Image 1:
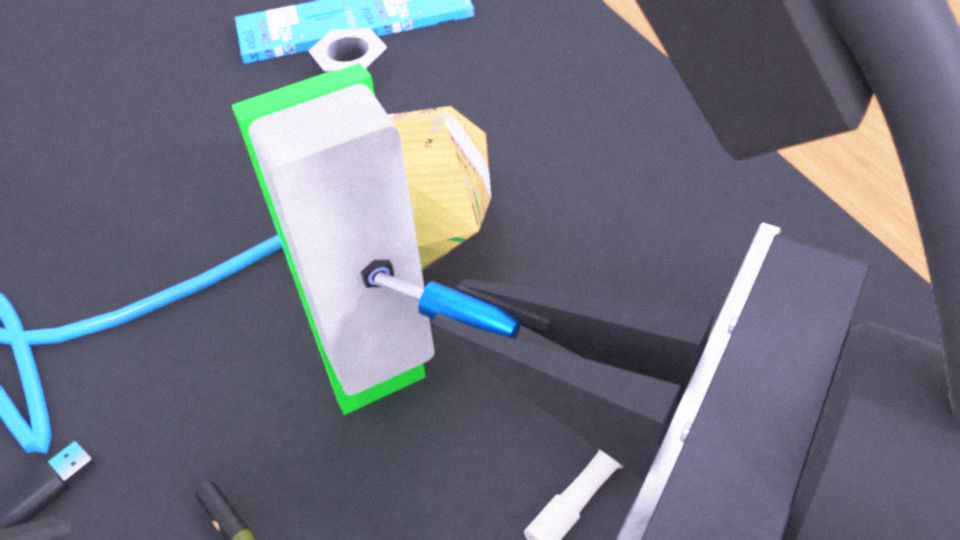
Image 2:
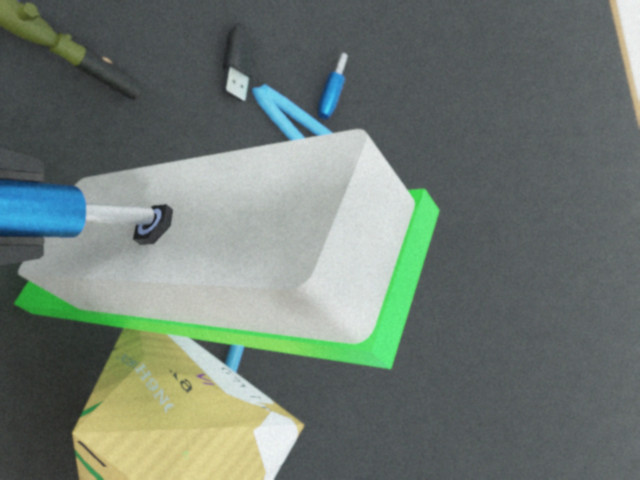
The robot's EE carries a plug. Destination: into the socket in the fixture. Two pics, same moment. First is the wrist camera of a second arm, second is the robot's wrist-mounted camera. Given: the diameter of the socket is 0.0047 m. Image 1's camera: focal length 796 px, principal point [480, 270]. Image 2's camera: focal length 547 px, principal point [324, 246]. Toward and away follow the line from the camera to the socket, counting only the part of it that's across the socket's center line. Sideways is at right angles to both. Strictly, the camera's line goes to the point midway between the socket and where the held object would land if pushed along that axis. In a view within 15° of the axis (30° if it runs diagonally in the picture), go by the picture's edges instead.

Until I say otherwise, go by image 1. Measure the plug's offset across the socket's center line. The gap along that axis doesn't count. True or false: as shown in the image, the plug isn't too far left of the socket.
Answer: False
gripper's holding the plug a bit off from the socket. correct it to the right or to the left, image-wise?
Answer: to the right
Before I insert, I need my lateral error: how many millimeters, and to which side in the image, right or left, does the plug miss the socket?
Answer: 0.8 mm, left
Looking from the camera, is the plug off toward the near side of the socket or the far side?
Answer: Near side
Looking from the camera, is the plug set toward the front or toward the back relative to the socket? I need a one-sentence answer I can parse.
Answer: It is set toward the front.
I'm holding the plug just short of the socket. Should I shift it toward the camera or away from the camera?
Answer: I should shift it away from the camera.
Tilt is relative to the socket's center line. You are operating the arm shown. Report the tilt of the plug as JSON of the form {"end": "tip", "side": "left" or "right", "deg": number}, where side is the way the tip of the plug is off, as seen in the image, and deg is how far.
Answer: {"end": "tip", "side": "left", "deg": 33}
